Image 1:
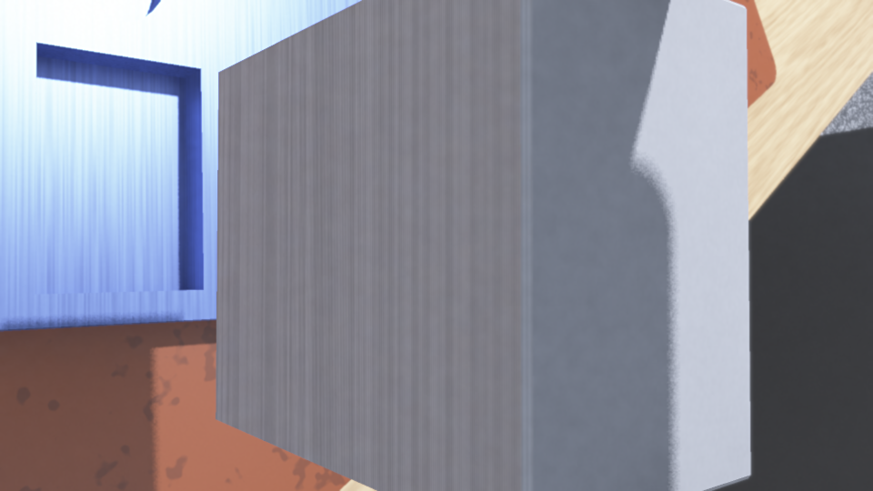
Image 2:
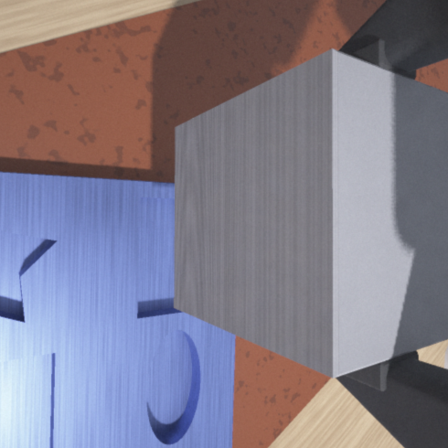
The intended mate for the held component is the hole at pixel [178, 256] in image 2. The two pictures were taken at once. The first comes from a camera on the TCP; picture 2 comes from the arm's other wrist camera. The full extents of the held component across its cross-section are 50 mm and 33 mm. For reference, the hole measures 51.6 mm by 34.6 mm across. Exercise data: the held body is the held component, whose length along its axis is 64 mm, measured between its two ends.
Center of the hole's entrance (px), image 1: (124, 172)
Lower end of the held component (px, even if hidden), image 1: (316, 245)
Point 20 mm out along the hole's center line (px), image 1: (154, 158)
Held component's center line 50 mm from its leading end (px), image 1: (546, 240)
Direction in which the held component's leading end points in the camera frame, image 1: [-0.62, 0.02, 0.79]
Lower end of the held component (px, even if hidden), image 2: (226, 217)
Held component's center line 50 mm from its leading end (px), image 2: (346, 214)
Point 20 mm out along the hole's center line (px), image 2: (196, 261)
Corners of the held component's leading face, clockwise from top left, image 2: (176, 130), (269, 144), (269, 292), (175, 304)
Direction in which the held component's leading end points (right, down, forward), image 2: [-0.62, 0.02, 0.79]
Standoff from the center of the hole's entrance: 64.2 mm
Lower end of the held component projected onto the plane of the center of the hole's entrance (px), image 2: (155, 211)
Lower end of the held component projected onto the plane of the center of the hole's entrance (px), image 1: (174, 263)
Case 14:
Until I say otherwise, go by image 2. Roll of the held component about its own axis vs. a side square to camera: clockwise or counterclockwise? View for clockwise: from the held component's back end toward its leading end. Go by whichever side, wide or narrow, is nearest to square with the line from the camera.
Clockwise
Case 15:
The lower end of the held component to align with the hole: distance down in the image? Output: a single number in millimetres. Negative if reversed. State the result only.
17.1
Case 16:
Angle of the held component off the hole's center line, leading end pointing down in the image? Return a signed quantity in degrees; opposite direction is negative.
3
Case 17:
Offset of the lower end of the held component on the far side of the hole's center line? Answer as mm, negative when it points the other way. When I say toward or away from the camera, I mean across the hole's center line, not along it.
-14.7
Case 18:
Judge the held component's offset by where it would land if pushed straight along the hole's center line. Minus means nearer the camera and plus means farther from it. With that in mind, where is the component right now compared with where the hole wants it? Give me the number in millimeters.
-14.7 mm
